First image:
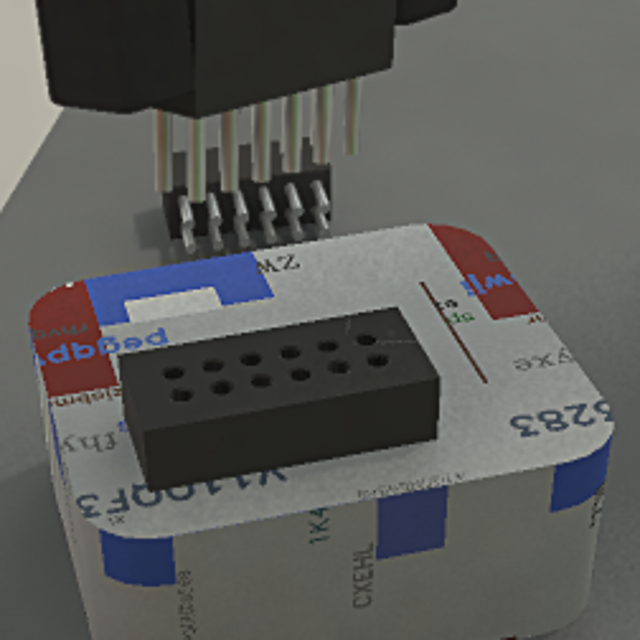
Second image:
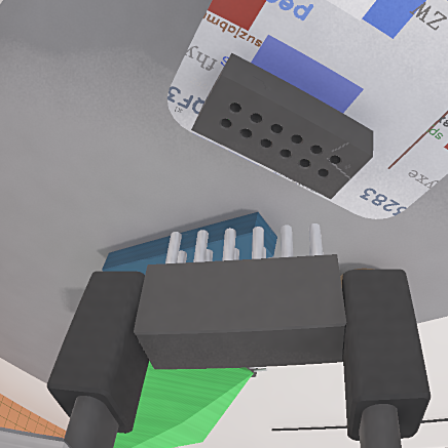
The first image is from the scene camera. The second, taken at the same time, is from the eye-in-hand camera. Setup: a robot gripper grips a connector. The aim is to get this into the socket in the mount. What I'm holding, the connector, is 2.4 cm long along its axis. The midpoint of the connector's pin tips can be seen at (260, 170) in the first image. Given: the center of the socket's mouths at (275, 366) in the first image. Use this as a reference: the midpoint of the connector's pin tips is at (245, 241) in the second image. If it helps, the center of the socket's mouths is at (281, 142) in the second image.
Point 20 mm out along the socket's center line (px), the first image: (271, 223)
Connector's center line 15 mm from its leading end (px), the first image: (263, 32)
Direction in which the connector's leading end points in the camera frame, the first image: [0.00, 0.85, 0.53]
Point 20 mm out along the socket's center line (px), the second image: (265, 206)
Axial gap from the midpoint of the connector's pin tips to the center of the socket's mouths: 28 mm
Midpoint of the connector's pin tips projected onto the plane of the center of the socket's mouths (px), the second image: (270, 144)
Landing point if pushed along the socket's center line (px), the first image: (267, 377)
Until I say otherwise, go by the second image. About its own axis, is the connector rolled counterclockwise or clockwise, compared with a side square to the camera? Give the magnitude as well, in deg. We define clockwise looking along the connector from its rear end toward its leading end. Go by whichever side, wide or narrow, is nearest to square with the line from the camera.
Counterclockwise, 8 deg
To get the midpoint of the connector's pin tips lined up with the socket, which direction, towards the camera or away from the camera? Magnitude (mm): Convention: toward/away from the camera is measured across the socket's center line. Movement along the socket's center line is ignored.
Towards, 2 mm
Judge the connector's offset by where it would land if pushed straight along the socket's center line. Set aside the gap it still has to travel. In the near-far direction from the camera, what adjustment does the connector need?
Move it nearer the camera.
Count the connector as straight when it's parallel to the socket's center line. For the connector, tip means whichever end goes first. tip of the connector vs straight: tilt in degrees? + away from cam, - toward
+8°
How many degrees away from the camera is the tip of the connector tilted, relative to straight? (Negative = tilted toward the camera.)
8°
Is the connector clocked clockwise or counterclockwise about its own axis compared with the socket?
Counterclockwise
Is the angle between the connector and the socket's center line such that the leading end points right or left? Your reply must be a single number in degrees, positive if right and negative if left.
-8
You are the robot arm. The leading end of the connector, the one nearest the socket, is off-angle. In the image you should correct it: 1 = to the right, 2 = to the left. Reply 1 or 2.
1
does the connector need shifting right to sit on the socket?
yes
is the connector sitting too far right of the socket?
no
